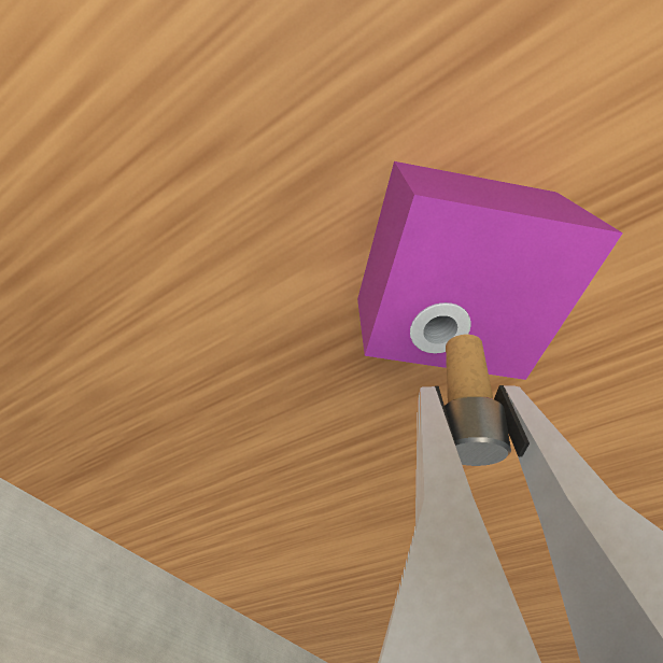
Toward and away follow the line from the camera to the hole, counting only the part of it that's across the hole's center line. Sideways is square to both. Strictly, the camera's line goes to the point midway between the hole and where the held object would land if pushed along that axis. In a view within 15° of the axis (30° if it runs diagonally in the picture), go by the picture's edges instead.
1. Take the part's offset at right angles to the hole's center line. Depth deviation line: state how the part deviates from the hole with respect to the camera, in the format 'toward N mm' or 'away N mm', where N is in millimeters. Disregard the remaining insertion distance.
toward 10.3 mm
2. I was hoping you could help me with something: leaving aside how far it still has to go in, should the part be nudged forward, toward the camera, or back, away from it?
back
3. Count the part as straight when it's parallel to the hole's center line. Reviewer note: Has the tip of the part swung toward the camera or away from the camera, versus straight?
The tip has swung 11.3° toward the camera.
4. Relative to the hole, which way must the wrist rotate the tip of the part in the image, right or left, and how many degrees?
Left, 13.1 degrees
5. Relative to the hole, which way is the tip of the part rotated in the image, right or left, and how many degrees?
Right, 13.1 degrees
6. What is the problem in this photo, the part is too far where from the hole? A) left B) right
B
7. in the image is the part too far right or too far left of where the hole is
too far right
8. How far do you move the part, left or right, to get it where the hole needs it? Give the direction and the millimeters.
5.6 mm left
